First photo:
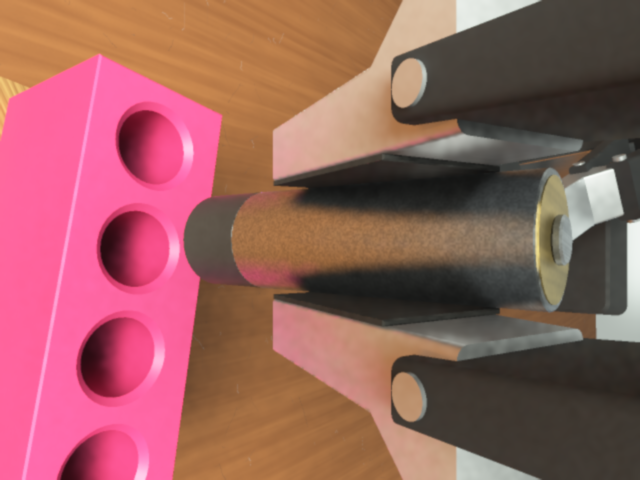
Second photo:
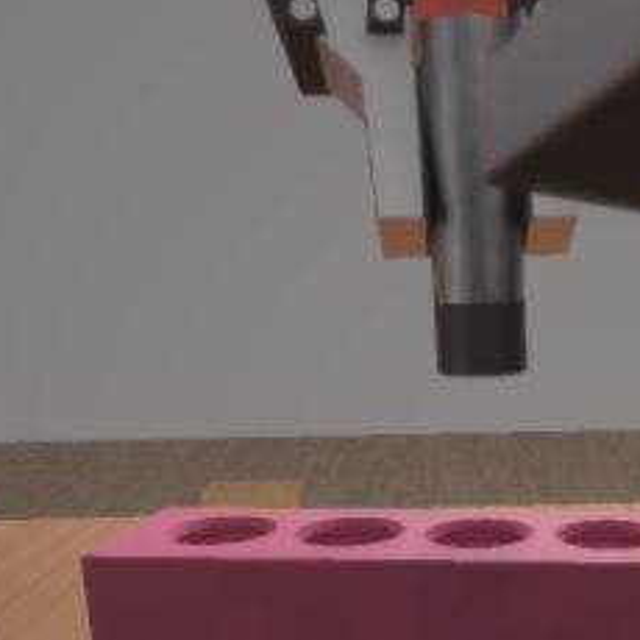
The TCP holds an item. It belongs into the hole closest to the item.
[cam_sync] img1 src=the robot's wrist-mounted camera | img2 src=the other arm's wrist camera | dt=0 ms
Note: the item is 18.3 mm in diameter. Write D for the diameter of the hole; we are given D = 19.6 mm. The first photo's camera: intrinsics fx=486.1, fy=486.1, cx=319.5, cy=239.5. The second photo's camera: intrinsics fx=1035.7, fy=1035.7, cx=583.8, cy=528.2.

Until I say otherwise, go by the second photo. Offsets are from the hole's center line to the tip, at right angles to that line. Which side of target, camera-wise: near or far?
Far.
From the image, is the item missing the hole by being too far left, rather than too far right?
No
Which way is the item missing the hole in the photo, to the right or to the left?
It's missing it to the right.
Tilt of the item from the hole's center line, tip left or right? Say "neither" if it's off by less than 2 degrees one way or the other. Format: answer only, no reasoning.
neither
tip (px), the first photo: [218, 240]
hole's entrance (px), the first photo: [141, 248]
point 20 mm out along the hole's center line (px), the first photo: [190, 248]
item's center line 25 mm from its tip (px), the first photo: [311, 240]
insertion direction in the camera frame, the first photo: [-0.79, 0.02, 0.61]
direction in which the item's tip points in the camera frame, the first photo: [-0.79, 0.00, 0.62]
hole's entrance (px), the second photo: [479, 532]
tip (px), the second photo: [482, 372]
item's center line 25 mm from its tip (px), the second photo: [477, 245]
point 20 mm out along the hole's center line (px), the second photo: [476, 438]
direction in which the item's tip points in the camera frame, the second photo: [0.02, 0.96, 0.26]
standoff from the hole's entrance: 33.0 mm
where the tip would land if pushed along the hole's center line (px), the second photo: [486, 528]
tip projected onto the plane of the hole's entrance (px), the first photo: [131, 242]
